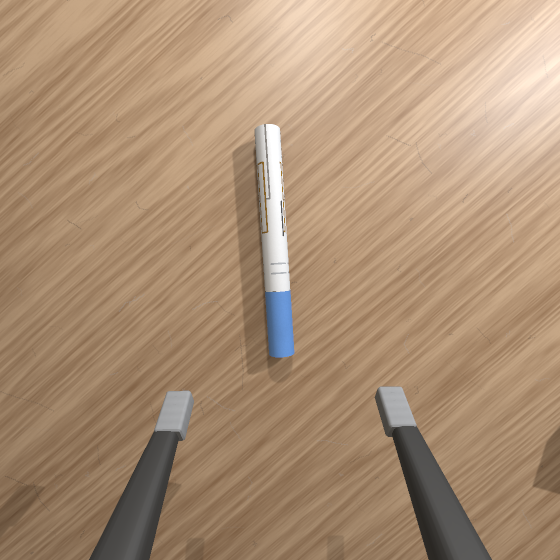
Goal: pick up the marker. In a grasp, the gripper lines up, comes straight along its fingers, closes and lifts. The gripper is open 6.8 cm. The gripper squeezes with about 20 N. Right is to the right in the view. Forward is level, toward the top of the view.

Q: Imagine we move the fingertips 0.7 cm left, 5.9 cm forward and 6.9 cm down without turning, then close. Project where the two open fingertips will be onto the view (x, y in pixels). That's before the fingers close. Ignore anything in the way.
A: [215, 250] and [327, 247]

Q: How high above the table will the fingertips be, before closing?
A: 1.6 cm

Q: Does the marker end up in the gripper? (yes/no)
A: no
